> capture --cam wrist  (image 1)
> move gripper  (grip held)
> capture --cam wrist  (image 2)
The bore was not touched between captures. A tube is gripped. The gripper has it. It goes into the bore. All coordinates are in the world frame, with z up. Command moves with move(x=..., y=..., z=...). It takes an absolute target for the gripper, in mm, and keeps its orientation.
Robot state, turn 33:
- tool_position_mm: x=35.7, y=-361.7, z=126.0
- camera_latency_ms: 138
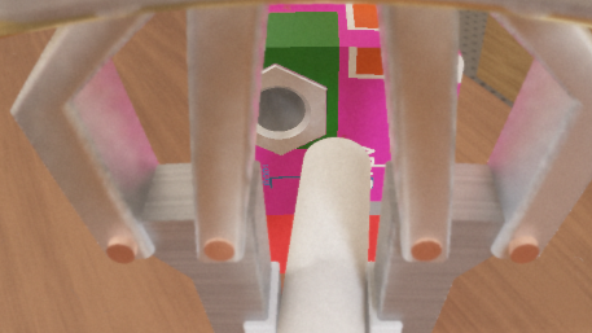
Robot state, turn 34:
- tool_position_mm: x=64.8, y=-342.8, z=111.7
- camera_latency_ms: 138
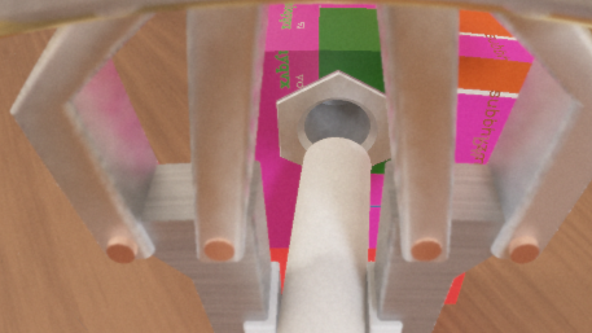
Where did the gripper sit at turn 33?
x=35.7, y=-361.7, z=126.0
